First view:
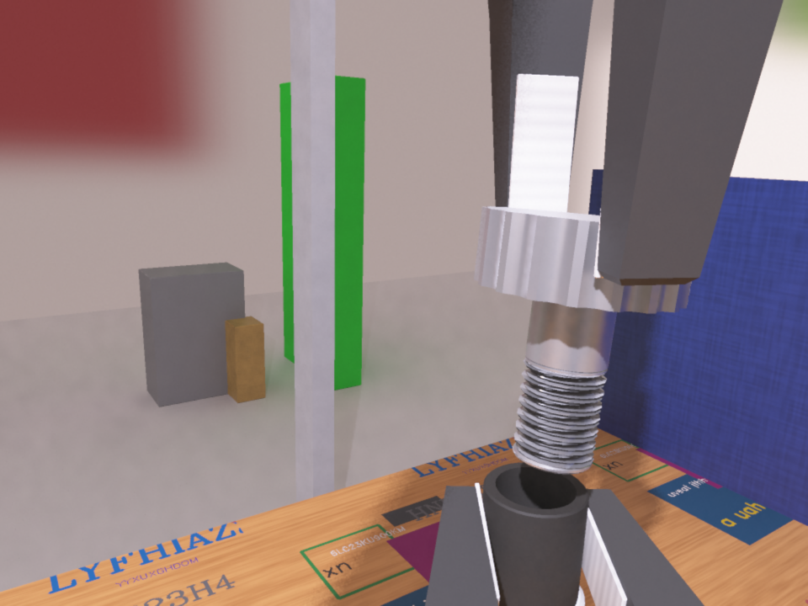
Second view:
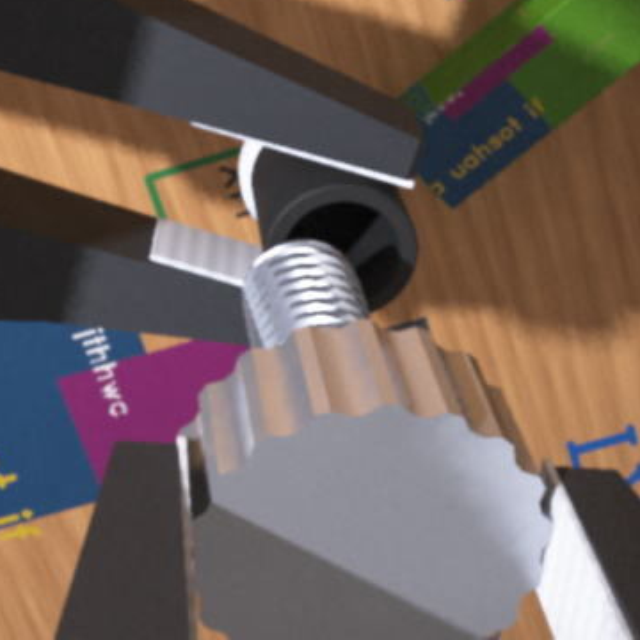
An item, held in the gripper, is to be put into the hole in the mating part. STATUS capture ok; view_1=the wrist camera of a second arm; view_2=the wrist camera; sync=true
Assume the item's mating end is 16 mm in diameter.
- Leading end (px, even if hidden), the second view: (298, 286)
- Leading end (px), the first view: (551, 457)
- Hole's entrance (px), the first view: (535, 486)
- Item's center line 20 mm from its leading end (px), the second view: (324, 382)
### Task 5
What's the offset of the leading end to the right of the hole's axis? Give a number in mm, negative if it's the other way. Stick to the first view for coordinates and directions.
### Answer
2.6
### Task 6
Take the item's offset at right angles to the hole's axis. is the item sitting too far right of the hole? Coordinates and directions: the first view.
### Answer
yes
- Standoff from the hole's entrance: 10.9 mm
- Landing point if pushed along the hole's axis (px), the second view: (290, 247)
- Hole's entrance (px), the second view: (341, 254)
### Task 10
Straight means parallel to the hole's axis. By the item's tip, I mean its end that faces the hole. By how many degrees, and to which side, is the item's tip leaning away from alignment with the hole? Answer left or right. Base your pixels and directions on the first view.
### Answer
3 degrees, left
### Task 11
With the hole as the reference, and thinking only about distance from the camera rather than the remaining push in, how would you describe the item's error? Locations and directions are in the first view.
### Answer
Closer to the camera than the target
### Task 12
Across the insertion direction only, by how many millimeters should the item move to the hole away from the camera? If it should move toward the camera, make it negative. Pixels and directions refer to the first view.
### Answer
+7.0 mm
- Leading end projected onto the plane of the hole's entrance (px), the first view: (547, 506)
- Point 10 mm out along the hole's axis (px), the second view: (352, 291)
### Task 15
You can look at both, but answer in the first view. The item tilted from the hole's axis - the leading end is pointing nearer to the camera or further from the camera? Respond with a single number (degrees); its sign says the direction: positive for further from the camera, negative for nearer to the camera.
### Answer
-4
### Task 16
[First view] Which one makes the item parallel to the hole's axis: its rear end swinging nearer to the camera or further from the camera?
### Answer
Nearer
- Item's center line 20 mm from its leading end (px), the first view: (566, 359)
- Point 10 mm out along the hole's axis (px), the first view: (539, 443)
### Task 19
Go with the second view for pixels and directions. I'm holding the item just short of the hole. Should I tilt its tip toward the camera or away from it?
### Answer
Away from the camera.
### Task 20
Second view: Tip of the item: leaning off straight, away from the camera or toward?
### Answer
Toward
